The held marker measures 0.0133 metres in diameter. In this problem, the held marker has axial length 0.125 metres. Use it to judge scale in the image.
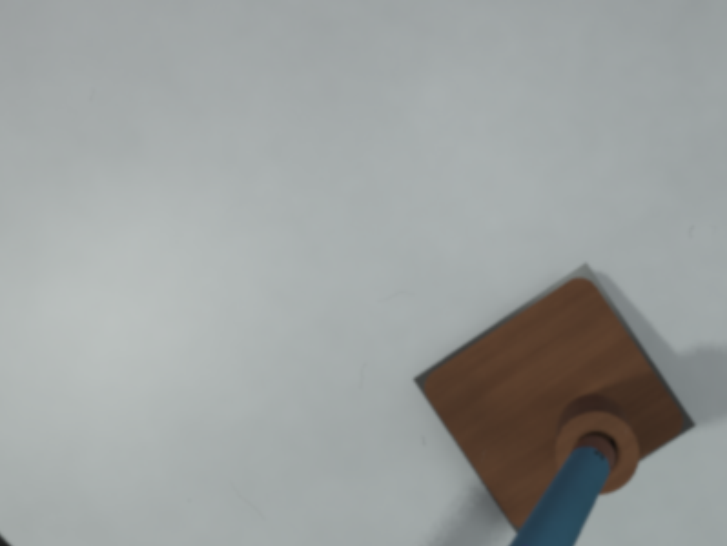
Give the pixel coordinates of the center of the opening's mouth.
(596, 453)
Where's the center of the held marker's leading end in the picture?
(594, 455)
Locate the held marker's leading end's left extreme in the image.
(577, 453)
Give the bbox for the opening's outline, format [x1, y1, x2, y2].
[574, 431, 619, 475]
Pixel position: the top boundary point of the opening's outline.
(597, 431)
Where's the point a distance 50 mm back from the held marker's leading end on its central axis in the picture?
(561, 512)
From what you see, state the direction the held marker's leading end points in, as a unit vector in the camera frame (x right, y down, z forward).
[0.29, -0.17, 0.94]
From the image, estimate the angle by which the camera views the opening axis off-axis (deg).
11°
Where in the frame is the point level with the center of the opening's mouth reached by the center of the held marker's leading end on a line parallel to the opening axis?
(592, 439)
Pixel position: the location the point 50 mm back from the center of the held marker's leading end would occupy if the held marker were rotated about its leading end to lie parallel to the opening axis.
(599, 493)
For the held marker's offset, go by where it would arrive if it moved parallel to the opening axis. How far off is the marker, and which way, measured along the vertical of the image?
5 mm toward the top
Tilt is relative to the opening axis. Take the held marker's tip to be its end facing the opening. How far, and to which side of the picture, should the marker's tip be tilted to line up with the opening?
11° to the left
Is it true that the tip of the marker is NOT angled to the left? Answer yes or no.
yes
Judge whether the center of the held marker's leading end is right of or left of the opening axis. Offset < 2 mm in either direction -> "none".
none
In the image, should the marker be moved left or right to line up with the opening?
Right
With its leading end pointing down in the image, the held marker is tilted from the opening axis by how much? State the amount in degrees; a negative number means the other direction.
-6
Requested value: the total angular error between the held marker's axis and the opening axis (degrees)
13°
